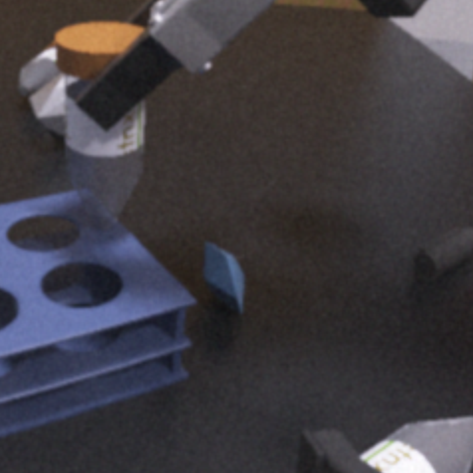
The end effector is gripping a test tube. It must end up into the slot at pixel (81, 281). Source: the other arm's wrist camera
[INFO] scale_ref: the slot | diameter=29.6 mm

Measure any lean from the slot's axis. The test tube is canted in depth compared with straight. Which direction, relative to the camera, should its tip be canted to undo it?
Toward the camera

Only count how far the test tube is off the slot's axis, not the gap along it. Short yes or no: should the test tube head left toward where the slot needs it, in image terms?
Yes

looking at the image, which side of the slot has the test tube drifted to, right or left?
right

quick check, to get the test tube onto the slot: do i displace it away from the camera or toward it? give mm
toward the camera, 38.0 mm

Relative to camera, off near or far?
Far

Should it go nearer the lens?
Yes
